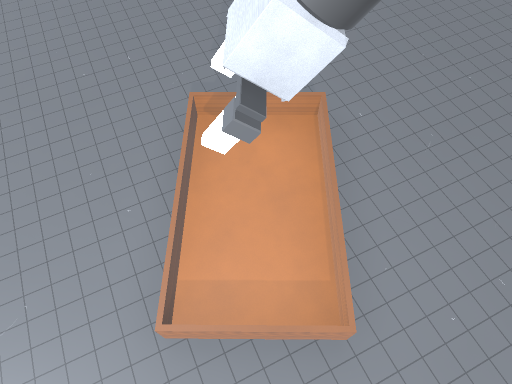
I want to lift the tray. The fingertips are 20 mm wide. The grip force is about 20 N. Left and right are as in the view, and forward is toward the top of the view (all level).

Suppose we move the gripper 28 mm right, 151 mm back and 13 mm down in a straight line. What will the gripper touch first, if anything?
Nothing
